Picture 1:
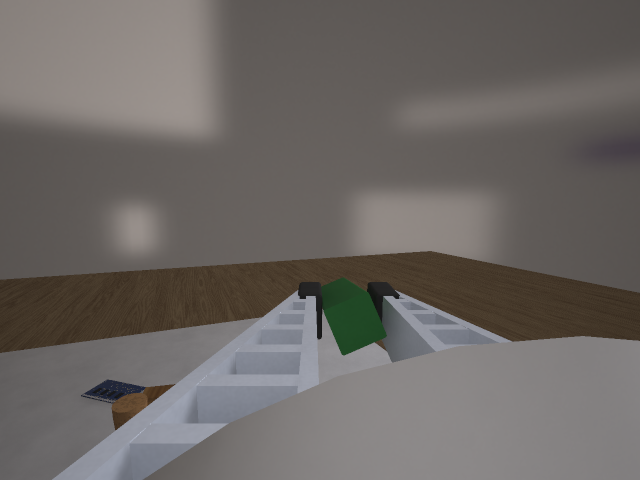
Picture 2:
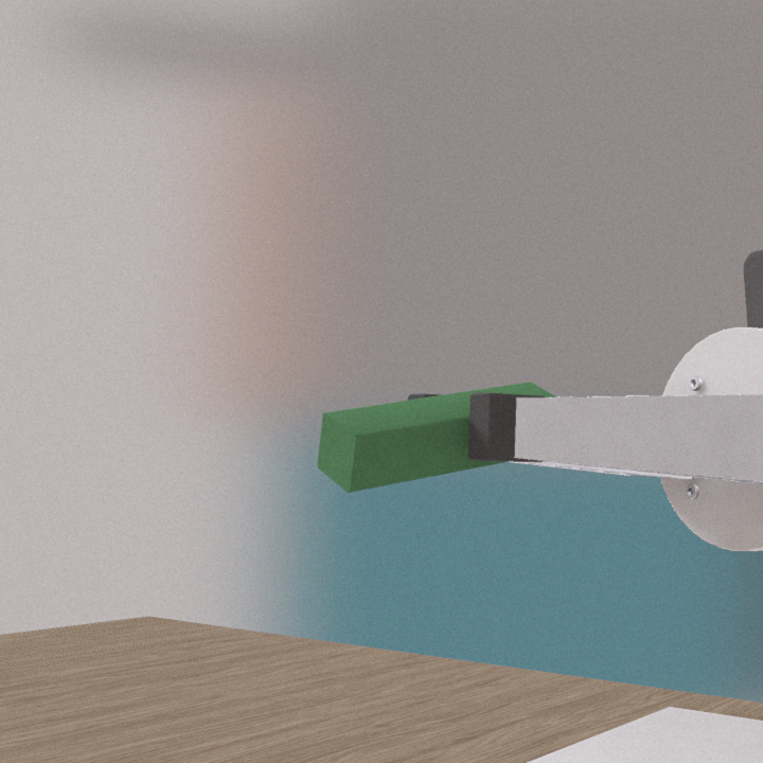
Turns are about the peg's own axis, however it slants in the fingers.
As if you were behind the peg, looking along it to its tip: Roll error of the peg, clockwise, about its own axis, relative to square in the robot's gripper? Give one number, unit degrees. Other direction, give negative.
-23.1
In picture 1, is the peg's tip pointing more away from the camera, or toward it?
away
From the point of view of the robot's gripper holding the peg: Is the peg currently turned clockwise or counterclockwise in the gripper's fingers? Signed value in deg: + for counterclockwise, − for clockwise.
23.1
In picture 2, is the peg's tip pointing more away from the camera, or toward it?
toward
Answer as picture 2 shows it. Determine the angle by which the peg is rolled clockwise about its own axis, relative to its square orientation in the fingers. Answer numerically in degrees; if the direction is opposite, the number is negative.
23.1
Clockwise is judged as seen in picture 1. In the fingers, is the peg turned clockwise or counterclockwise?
counterclockwise
